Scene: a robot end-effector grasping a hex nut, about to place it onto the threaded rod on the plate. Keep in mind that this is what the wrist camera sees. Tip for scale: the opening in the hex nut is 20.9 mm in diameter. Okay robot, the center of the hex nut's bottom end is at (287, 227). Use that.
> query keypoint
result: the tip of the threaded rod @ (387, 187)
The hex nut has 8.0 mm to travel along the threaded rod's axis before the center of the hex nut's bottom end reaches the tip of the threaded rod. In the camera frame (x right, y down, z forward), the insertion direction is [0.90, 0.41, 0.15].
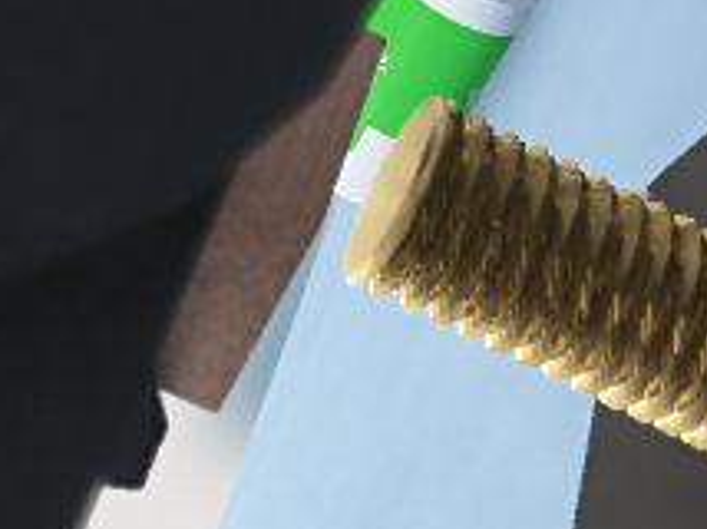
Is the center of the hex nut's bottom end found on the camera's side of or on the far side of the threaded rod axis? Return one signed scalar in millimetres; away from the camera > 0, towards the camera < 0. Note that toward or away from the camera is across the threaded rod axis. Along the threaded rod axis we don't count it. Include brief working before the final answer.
Leading end at (287, 227), threaded rod at (387, 187)
Gap along the axis ≈ 8.0 mm
Pushed straight on, it lands at (371, 267)
Its miss has a component of 19.2 px towards the camera
Scale that way ≈ 2.1 px/mm
Offset = 19.2 / 2.1 = 9.1 mm
Final answer: -9.1
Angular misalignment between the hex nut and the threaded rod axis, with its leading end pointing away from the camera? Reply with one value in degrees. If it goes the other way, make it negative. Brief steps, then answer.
If it were straight, the hex nut would be seen about 83° from end-on
It's seen about 83° from end-on
Its tail end leans 83 - 83 = 0°
Final answer: 0
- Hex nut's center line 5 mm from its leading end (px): (233, 202)
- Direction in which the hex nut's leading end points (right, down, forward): [0.90, 0.41, 0.15]
